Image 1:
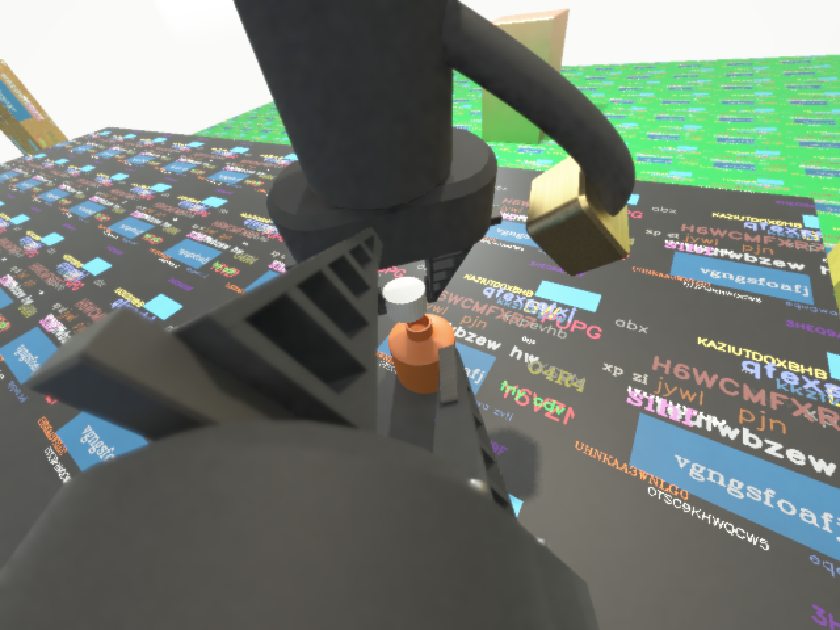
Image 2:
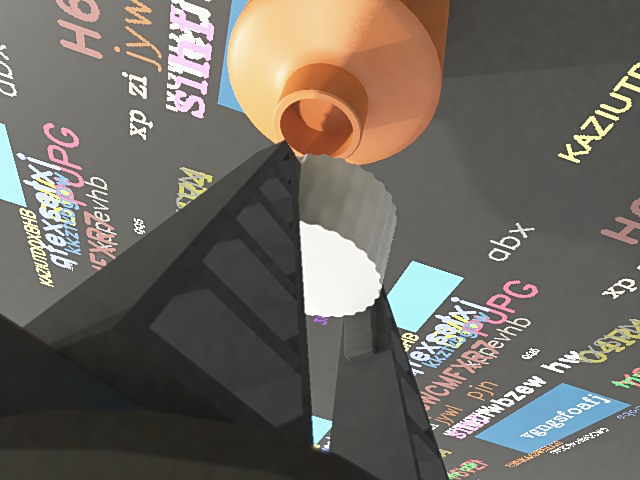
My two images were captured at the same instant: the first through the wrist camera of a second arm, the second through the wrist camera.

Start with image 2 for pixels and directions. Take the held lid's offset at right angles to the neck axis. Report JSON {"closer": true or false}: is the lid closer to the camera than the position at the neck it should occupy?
{"closer": false}
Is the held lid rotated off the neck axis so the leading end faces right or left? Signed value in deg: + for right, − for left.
3.1
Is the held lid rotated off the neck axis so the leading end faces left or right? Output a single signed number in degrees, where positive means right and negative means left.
3.1
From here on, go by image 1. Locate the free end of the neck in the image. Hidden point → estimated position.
(418, 322)
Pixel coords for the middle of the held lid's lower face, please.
(407, 309)
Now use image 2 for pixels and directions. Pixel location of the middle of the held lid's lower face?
(327, 207)
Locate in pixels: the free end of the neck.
(316, 130)
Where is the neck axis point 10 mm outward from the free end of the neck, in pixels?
(306, 160)
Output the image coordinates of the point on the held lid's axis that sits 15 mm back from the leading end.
(308, 265)
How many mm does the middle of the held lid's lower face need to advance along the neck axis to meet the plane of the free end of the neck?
19.3 mm
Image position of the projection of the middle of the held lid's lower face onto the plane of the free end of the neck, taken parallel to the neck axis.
(344, 146)
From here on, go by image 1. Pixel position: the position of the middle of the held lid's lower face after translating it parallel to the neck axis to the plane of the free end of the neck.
(411, 327)
